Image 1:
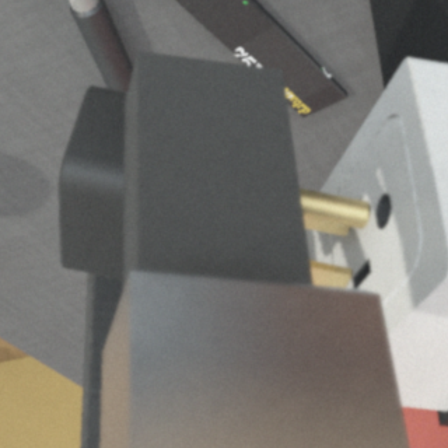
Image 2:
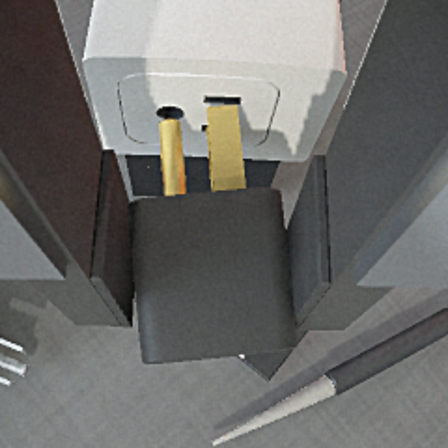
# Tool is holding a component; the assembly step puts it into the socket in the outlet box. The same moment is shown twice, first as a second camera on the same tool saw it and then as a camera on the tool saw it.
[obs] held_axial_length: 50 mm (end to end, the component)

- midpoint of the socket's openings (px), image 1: (369, 229)
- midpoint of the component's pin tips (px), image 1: (358, 235)
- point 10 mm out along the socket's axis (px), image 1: (314, 221)
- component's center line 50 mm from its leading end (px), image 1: (75, 179)
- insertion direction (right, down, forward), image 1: [0.98, 0.14, 0.13]
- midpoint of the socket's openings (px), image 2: (197, 114)
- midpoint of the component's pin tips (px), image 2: (196, 119)
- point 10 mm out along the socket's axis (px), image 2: (195, 154)
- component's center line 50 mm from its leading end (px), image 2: (219, 353)
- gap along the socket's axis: 2.2 mm
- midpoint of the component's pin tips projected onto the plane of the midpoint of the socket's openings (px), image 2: (197, 110)
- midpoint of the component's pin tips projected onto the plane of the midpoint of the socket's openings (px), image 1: (370, 237)
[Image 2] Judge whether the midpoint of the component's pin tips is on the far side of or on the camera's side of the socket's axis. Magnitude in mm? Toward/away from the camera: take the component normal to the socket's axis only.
camera's side, 1.6 mm
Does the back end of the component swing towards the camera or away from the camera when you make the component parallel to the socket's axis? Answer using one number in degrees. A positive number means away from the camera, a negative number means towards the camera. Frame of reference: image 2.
-9
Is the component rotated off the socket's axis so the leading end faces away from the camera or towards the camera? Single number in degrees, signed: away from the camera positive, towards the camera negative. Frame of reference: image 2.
-9
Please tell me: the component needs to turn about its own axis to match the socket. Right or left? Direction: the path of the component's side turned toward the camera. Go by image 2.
right
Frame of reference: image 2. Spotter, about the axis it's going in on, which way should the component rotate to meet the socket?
Clockwise
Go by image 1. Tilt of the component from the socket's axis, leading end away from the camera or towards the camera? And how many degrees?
towards, 11°
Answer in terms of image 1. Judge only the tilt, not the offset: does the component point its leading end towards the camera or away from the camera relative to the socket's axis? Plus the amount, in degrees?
towards, 11°
